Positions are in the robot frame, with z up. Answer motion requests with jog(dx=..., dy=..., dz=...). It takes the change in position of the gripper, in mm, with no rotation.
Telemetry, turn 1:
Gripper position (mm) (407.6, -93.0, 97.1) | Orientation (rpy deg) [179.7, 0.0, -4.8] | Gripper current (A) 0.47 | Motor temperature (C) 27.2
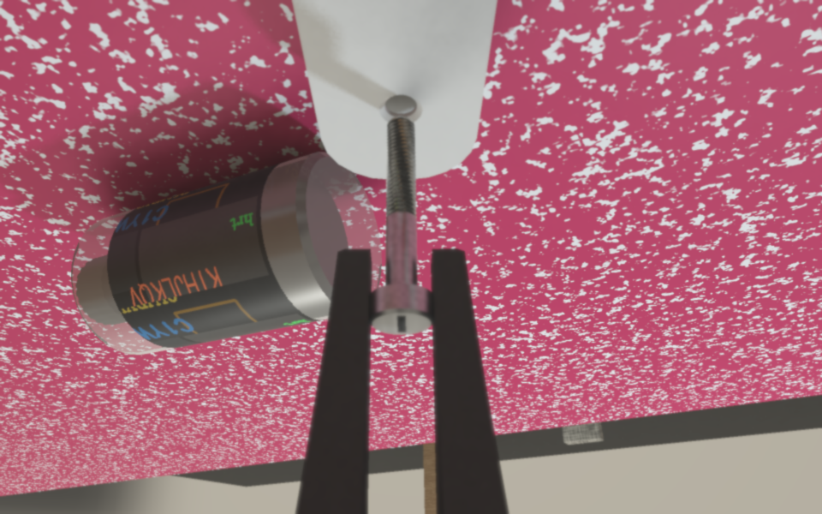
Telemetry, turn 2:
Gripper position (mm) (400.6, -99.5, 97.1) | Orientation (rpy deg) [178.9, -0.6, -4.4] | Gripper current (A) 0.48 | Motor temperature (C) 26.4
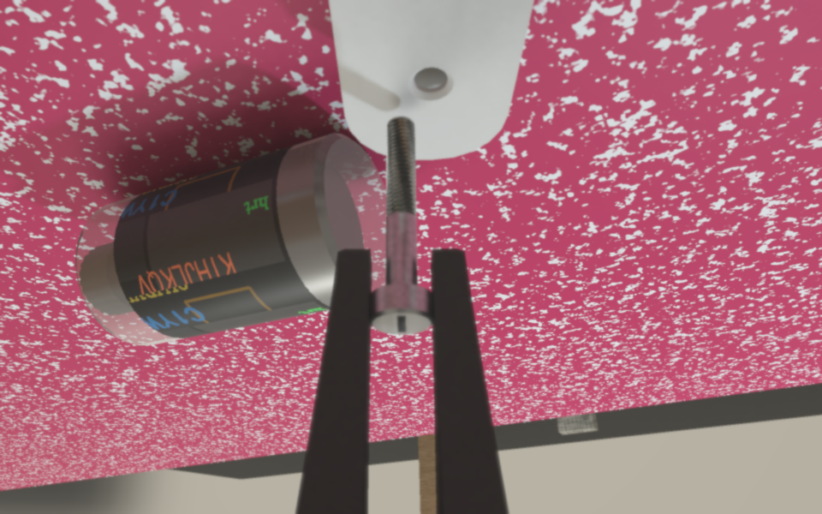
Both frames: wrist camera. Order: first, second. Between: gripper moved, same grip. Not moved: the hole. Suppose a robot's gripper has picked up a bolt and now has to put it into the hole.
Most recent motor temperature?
26.4 C
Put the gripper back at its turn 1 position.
jog(dx=7.0, dy=6.5, dz=0.0)
